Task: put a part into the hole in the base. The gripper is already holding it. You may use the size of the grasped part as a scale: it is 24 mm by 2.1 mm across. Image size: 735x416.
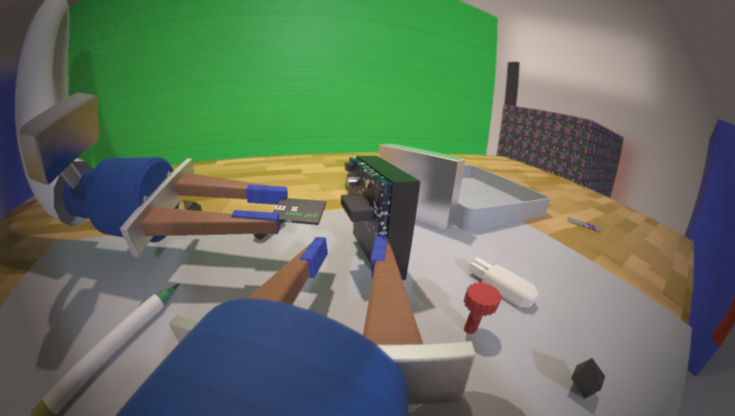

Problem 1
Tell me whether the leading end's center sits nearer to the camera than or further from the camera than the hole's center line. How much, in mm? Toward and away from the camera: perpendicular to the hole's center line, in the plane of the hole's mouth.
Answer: Hard to tell from this view: probably between 0.0 mm and 11.0 mm further. I'd look again from closer, or from another side.
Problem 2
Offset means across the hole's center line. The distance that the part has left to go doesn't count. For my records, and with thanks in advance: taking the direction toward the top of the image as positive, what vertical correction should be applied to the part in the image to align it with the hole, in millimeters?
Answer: +2.0 mm
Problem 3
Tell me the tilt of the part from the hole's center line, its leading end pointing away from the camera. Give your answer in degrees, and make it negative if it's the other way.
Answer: -20
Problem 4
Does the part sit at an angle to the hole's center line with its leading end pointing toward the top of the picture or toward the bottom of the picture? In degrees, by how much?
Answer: down, 9°
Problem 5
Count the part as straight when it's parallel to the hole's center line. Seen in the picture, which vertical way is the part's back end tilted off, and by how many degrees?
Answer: Up, 9°
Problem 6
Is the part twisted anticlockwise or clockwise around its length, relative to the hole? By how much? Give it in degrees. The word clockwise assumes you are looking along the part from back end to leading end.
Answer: clockwise, 12°
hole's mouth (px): x=345, y=207
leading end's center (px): x=322, y=212
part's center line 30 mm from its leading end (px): x=278, y=208
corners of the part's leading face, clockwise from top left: x=326, y=200, x=326, y=203, x=318, y=225, x=318, y=222
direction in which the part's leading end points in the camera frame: [1.00, 0.08, -0.03]
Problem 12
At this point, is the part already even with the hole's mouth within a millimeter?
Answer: no
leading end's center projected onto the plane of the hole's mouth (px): x=344, y=210
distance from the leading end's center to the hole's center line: 4.6 mm
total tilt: 22°
